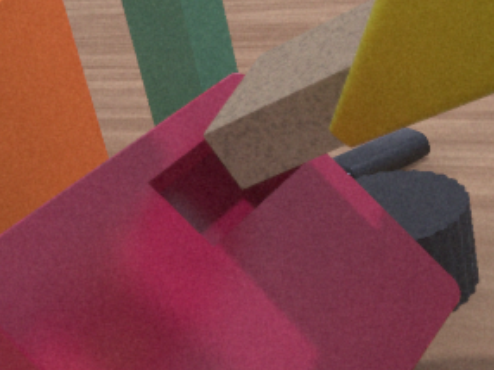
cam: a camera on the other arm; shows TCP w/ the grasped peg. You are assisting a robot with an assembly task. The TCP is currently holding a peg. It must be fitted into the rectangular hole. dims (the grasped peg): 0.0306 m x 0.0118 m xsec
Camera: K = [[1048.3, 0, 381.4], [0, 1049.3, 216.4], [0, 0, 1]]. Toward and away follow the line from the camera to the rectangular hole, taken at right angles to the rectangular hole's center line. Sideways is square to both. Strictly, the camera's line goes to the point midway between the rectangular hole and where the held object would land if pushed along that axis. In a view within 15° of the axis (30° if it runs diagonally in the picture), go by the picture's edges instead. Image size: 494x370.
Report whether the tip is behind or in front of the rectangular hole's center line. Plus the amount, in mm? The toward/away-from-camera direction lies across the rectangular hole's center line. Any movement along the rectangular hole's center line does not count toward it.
3.5 mm behind
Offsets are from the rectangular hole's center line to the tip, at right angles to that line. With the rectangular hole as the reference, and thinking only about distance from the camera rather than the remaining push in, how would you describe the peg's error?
Further from the camera than the target
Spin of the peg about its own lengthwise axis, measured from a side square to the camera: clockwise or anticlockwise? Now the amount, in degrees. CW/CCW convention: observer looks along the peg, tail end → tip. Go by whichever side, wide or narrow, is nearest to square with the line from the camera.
18° anticlockwise
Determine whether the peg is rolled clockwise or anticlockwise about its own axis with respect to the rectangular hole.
anticlockwise
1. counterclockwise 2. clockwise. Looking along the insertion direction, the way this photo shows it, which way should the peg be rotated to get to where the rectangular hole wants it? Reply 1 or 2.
2
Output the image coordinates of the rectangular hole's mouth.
[232, 171]
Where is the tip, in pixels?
[251, 118]
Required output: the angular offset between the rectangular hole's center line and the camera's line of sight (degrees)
48
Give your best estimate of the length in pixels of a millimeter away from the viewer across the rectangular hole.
3.6
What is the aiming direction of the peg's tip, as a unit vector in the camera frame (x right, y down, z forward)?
[-0.83, 0.32, 0.46]
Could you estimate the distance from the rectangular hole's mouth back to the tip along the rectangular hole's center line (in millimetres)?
9.6
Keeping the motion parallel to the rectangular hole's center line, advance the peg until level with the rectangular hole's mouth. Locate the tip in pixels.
[226, 149]
